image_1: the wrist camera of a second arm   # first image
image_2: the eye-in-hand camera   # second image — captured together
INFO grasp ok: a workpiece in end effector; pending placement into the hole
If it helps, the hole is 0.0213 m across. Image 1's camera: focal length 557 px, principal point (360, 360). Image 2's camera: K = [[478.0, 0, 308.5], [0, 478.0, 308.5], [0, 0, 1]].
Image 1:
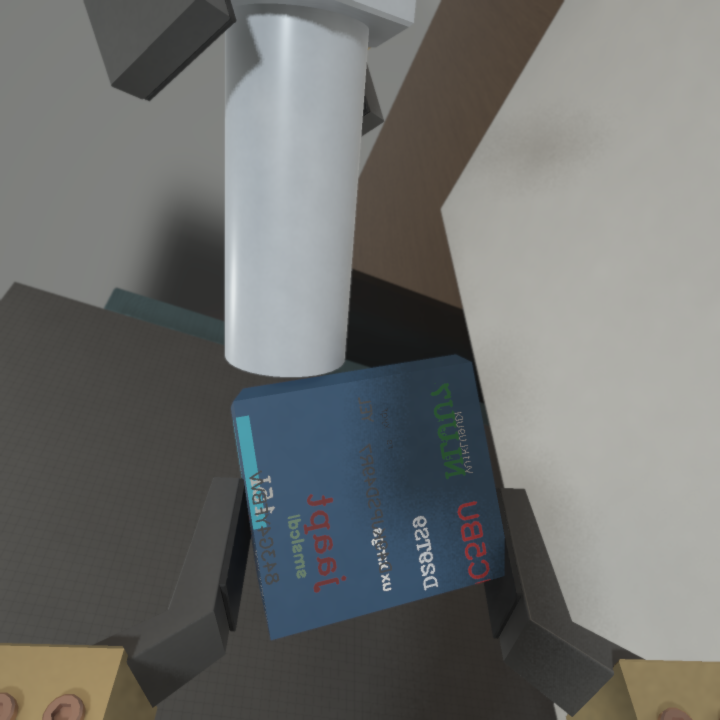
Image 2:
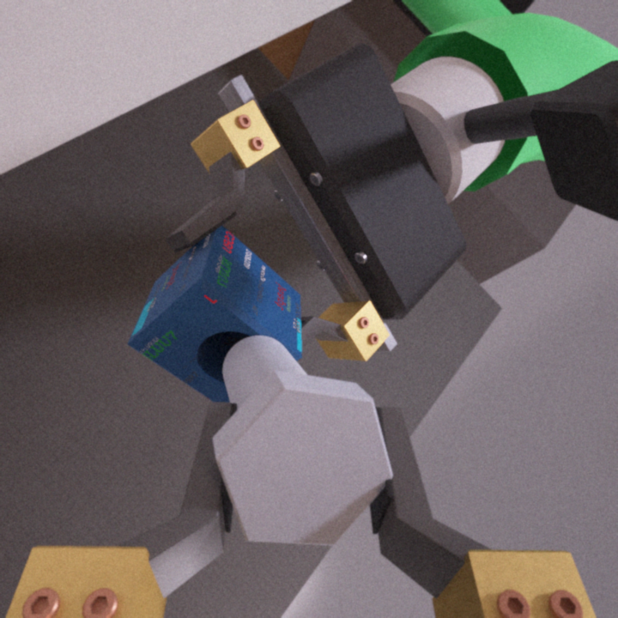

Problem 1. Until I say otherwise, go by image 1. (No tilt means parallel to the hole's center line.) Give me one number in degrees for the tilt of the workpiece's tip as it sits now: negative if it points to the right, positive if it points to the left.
+11°
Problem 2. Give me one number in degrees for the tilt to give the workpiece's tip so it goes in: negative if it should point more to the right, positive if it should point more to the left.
-11°
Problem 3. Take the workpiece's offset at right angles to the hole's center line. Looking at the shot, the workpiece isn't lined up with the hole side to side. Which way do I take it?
Right
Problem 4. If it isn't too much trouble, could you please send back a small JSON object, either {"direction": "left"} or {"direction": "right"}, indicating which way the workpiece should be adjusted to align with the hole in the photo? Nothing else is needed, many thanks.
{"direction": "right"}
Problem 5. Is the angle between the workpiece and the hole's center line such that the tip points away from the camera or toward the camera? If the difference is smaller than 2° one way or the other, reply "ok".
away
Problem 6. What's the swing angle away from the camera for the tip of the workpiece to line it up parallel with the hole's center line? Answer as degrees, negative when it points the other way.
-25
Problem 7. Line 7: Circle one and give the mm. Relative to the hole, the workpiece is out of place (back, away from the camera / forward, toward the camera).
Forward, toward the camera, 6.6 mm
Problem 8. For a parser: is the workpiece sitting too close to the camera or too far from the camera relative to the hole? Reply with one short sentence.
It is too close to the camera.
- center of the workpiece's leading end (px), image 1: (285, 355)
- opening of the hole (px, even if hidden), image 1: (314, 380)
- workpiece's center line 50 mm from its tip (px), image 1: (298, 25)
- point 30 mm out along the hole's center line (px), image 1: (288, 223)
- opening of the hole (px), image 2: (232, 359)
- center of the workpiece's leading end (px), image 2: (257, 369)
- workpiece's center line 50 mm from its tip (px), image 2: (297, 445)
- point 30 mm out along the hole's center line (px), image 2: (220, 437)
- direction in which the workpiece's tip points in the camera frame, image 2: [-0.26, -0.18, 0.95]
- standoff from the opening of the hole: 4.8 mm
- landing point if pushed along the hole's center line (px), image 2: (258, 358)
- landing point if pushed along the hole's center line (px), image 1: (290, 383)
